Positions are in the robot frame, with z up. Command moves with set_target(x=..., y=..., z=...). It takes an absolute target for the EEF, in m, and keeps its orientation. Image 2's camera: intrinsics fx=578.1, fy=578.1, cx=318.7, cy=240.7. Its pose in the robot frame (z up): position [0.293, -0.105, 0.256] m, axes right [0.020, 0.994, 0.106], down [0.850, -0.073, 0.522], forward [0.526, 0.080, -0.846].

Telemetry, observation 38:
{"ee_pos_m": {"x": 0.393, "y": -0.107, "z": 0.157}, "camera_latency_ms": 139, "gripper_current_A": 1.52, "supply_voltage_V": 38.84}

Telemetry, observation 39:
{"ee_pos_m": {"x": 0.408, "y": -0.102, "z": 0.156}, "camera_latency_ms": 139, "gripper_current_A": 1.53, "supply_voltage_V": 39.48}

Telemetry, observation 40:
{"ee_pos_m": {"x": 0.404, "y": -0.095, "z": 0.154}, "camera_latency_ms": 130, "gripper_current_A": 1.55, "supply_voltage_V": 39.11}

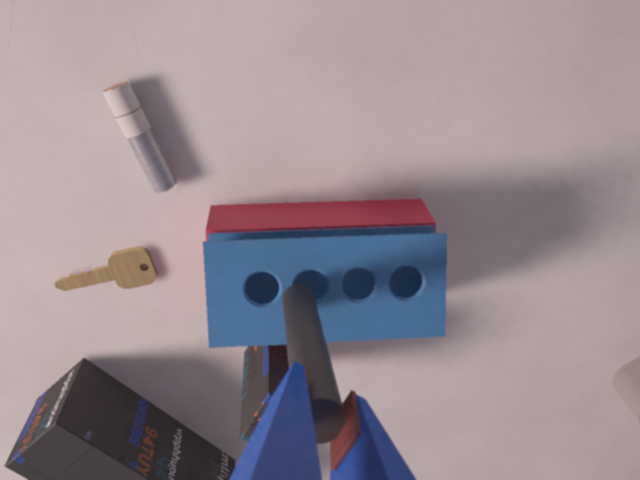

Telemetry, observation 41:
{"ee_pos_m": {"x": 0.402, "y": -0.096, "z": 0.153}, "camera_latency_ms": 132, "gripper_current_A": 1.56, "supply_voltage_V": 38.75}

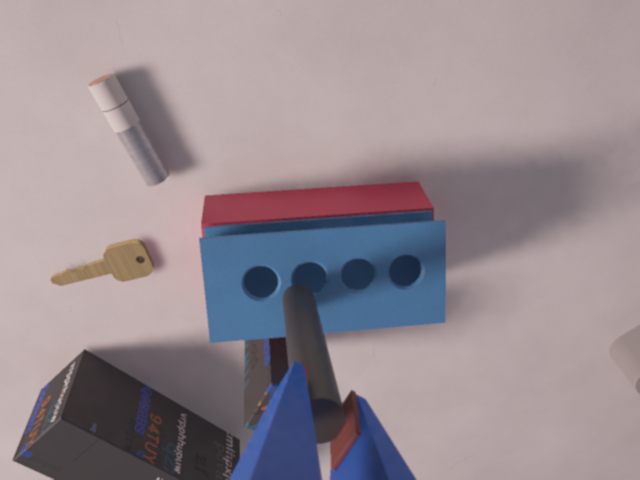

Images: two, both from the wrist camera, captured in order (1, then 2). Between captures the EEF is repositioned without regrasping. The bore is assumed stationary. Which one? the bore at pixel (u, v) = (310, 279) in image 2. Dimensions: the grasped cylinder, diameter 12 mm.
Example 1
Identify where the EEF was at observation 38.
{"x": 0.393, "y": -0.107, "z": 0.157}

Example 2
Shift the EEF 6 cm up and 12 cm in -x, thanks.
set_target(x=0.282, y=-0.096, z=0.213)

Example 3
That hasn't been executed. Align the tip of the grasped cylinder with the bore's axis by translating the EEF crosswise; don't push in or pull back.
set_target(x=0.396, y=-0.091, z=0.151)
